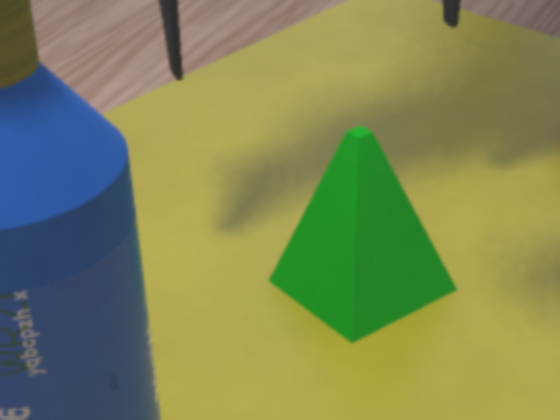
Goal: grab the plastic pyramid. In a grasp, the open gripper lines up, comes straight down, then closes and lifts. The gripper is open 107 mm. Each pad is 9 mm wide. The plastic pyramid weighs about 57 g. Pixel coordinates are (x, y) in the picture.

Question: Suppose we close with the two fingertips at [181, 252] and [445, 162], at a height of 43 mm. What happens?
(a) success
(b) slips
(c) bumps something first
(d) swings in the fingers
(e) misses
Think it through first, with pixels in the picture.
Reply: Way in: clear.
The fingers overlap it by 22 mm from their tips.
Width at the pads: 21 mm
Once gripped, the pads press on it about 20° from head-on.
Weight: about 57 g
Center of mass: [361, 243], 3 mm horizontally from the middle of where it's gripped
The pads can hold that.
Answer: a
